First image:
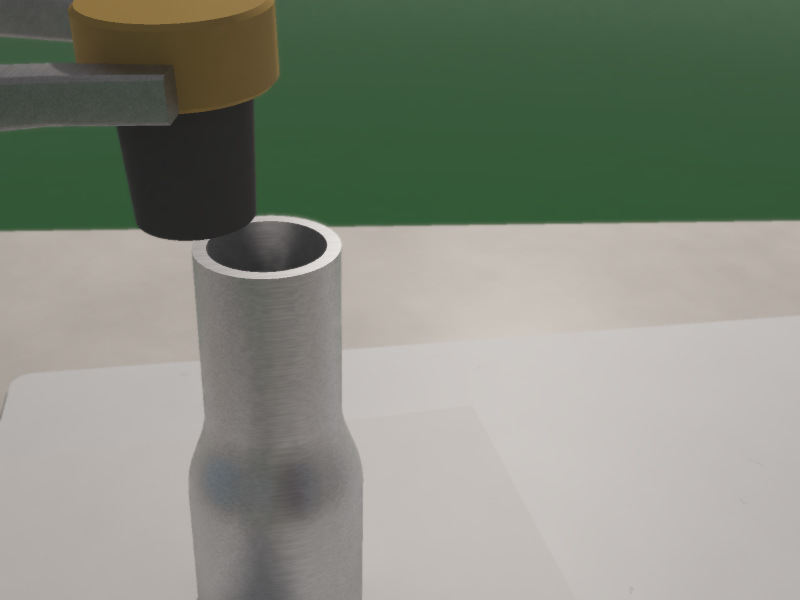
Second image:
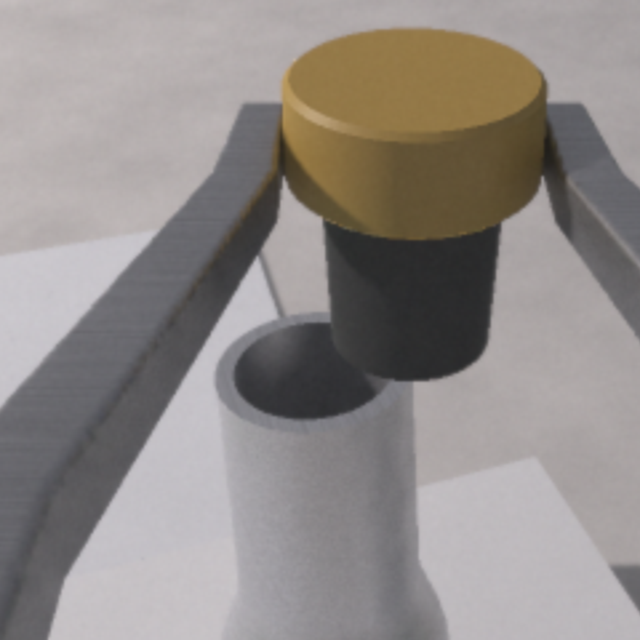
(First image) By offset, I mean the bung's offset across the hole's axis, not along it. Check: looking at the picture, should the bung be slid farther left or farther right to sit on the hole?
Farther right

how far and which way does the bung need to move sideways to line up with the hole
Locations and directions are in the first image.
14.7 mm right

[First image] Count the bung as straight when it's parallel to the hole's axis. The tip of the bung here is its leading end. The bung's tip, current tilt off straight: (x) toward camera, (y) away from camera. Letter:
y

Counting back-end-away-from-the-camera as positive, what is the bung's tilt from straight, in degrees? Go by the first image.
-2 degrees

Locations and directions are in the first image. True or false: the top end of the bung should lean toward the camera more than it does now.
False

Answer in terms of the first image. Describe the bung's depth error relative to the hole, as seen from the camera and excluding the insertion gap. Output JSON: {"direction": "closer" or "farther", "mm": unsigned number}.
{"direction": "closer", "mm": 13.7}

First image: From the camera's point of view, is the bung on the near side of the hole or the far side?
The near side.

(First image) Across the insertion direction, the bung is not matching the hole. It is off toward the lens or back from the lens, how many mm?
Toward the lens, 13.7 mm.

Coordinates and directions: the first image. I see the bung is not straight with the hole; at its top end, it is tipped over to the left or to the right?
It is tipped to the left.
